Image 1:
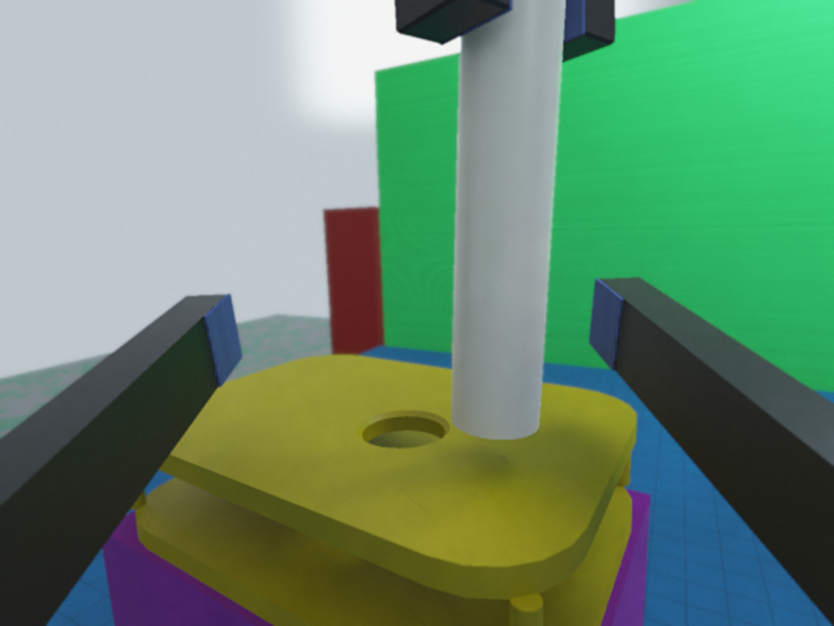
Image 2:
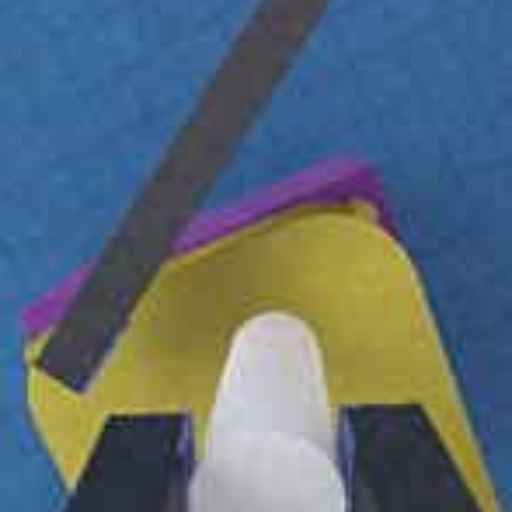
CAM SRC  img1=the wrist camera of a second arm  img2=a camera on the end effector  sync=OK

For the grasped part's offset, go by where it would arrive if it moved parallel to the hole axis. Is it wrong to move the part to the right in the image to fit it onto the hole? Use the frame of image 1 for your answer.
Yes
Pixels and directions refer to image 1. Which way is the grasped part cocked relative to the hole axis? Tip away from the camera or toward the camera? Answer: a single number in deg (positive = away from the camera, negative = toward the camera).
0.9
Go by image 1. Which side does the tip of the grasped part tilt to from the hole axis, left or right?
Left
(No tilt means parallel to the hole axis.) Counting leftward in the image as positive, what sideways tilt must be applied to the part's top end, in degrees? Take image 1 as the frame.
2.4°
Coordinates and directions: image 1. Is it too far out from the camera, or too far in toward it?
Too far in toward the camera, 18 mm.
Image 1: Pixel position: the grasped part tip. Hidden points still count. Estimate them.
(494, 420)
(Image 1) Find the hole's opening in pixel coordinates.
(403, 427)
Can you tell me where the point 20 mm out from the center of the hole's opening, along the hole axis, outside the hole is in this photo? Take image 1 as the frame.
(400, 353)
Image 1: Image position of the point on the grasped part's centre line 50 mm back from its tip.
(504, 183)
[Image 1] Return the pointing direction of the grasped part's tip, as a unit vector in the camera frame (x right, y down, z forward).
[-0.01, 0.98, 0.19]
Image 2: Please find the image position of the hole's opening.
(299, 464)
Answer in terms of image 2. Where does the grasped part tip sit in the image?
(275, 357)
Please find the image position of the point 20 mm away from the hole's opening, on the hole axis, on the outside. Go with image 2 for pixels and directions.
(302, 496)
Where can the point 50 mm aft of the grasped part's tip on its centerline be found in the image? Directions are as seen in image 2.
(271, 418)
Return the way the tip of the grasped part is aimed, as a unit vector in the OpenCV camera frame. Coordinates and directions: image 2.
[0.01, -0.31, 0.95]
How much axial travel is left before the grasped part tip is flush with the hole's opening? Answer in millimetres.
9 mm
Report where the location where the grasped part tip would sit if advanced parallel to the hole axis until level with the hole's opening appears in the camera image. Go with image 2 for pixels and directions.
(274, 347)
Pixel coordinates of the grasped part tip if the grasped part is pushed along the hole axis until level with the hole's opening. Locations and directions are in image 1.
(494, 460)
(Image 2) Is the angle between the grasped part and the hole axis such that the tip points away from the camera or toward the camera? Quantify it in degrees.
Away, 2.3°
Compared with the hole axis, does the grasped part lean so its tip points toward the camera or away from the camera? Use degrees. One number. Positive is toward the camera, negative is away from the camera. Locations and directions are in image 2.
-2.3
